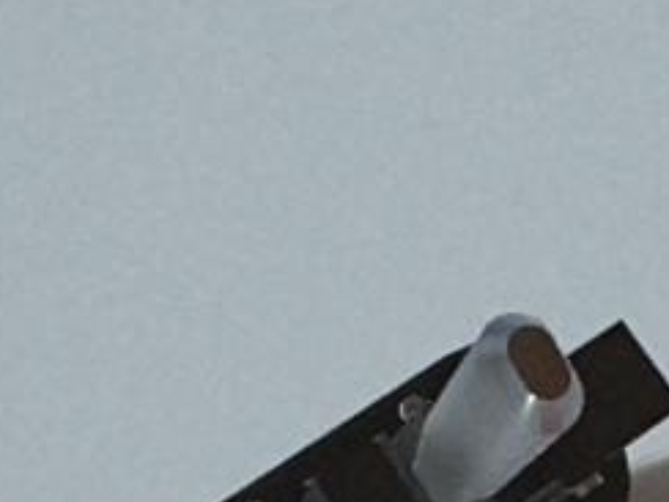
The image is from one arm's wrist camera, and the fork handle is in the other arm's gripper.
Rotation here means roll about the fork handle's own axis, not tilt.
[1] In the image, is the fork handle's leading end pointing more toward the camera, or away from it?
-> toward
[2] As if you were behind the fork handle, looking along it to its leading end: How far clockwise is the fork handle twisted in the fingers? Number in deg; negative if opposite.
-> -6
